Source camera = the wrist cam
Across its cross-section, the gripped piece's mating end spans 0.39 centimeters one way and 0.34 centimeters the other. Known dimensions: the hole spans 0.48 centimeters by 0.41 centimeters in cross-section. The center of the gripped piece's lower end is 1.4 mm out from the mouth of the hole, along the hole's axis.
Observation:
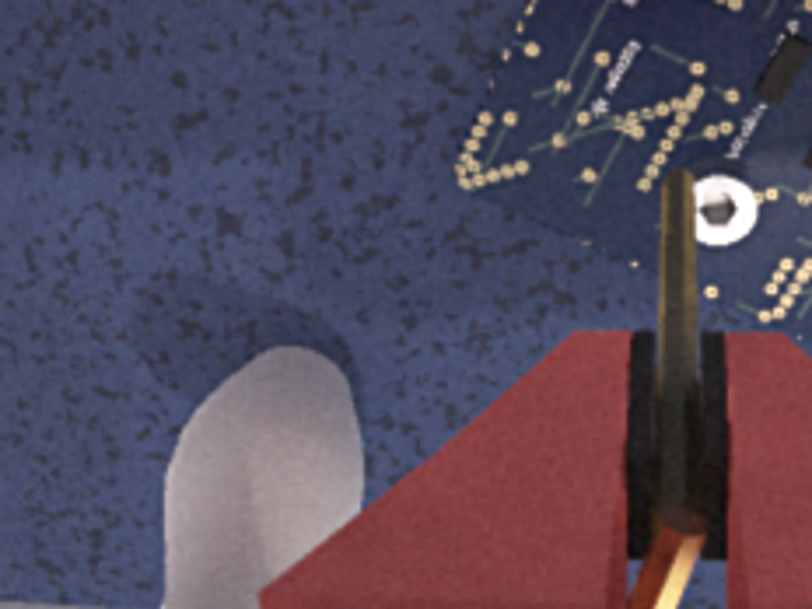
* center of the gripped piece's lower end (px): (678, 181)
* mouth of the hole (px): (718, 210)
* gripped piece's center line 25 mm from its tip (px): (678, 287)
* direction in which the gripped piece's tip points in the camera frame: [-0.01, -0.51, 0.86]
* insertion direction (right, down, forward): [-0.02, -0.53, 0.85]
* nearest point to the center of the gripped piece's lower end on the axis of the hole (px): (718, 216)
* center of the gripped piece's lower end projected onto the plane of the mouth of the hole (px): (678, 175)
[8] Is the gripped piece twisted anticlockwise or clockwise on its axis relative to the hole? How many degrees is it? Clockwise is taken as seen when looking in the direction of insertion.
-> Unclear from this view: somewhere between 0° and 28° anticlockwise. A closer look or another angle would help.
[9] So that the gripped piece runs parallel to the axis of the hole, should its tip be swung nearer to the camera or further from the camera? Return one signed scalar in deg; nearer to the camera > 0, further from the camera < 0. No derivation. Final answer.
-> 1
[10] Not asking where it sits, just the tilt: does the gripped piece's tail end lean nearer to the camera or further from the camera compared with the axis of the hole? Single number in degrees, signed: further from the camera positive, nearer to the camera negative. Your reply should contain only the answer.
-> -1
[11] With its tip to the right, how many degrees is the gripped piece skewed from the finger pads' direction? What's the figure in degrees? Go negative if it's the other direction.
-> 0
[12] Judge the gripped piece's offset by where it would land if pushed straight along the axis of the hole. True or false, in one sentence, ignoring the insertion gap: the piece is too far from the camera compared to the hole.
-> False, it is not too far from the camera.
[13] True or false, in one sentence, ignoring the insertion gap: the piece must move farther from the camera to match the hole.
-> True, it must move farther from the camera.
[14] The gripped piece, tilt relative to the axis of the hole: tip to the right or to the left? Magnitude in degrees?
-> 1° right
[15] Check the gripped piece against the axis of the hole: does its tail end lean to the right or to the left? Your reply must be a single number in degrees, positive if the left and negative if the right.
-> 1
